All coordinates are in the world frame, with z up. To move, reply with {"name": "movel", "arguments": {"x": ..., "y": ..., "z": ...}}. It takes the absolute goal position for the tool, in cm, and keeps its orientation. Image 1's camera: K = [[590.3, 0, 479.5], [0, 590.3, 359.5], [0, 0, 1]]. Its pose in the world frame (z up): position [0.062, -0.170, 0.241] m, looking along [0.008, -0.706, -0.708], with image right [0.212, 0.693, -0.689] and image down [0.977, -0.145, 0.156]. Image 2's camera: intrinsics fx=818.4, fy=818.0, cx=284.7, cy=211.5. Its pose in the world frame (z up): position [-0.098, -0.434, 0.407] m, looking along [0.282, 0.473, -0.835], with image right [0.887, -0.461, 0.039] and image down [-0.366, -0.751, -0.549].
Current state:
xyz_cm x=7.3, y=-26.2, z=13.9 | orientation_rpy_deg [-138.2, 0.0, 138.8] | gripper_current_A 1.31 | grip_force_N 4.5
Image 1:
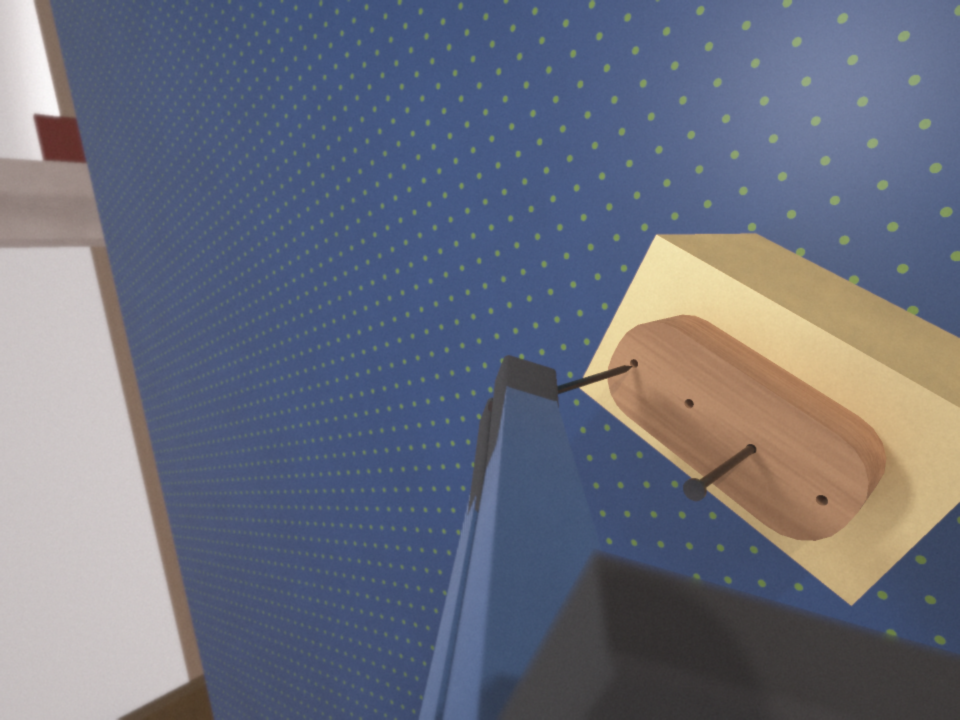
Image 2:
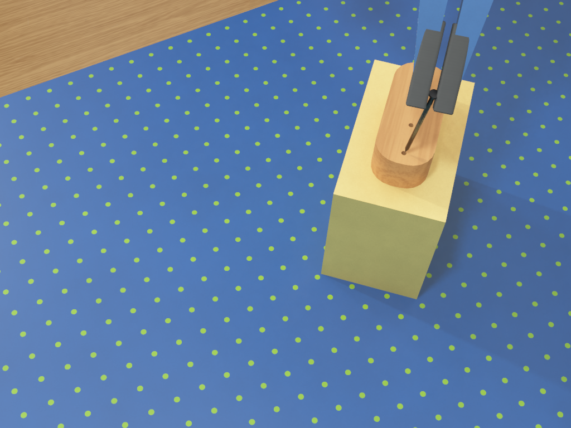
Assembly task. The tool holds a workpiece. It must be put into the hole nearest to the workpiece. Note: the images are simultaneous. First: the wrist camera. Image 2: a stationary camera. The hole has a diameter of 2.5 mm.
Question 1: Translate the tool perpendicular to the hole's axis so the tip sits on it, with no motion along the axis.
{"name": "movel", "arguments": {"x": 7.2, "y": -26.2, "z": 13.9}}
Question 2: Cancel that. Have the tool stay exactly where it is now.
{"name": "movel", "arguments": {"x": 7.3, "y": -26.2, "z": 13.9}}
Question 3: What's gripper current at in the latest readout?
1.31 A
